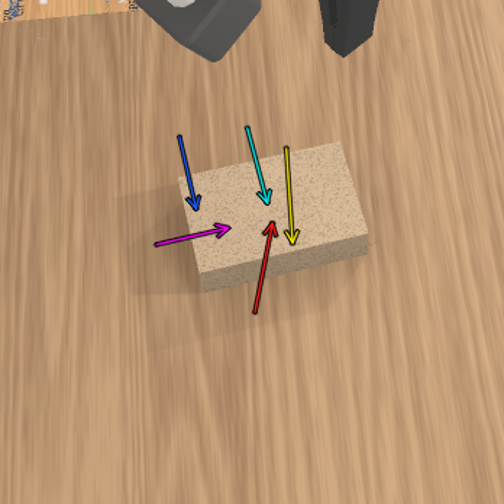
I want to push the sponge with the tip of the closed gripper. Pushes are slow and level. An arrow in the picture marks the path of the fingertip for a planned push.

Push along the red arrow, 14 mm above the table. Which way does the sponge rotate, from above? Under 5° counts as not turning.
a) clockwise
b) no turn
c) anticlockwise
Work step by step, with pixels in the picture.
The push goes from (254, 312) to (272, 223).
In the picture, it goes mostly up.
The center of mass is at (273, 216).
The push's line passes through the center of mass.
Pushing up, through the center of mass, slides it with almost no turn.
Answer: b
